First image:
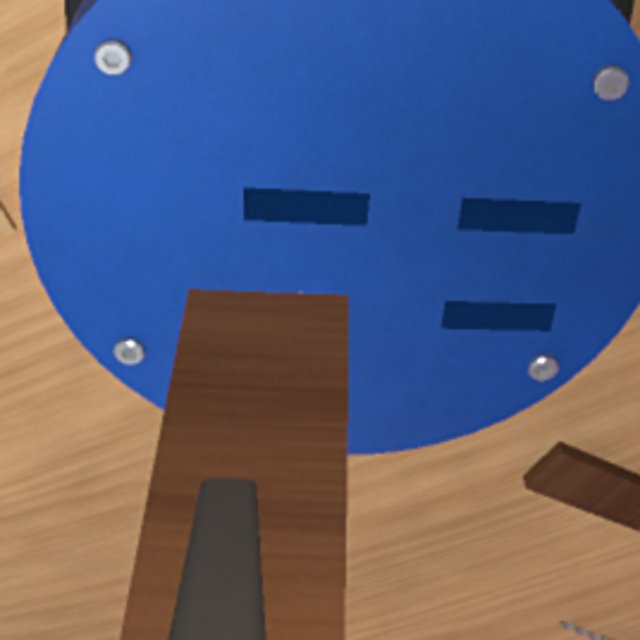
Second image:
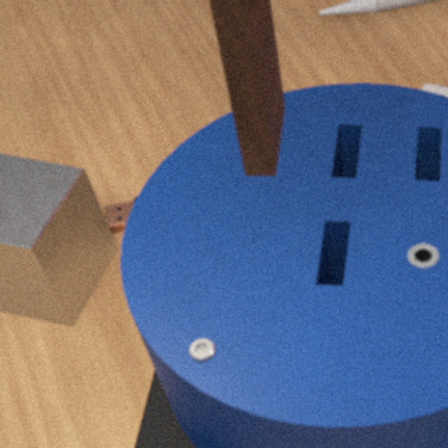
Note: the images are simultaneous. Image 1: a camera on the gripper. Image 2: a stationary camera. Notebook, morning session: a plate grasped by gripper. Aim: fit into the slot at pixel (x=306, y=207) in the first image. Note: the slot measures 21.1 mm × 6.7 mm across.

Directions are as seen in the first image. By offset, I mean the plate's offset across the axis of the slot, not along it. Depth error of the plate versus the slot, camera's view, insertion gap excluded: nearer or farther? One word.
nearer
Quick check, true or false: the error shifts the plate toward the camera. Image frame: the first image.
True
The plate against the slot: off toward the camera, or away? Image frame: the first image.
toward the camera
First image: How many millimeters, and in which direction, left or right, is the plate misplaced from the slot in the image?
5 mm, left
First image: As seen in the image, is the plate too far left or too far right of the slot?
Too far left
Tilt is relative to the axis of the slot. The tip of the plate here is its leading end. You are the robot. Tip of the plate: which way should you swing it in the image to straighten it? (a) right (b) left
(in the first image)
b
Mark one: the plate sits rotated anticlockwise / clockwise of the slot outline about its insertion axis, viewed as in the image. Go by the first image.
anticlockwise
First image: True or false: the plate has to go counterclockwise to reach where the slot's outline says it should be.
False.
